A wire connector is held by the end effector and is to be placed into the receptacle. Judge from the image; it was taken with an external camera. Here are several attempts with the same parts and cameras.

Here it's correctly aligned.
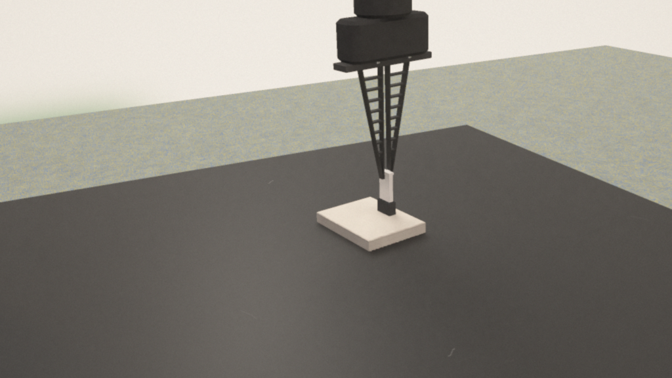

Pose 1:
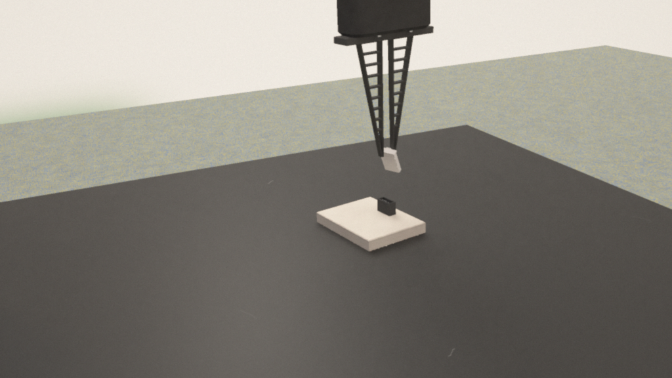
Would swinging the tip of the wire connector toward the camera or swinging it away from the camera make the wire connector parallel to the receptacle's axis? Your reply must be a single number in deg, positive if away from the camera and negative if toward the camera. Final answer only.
-33
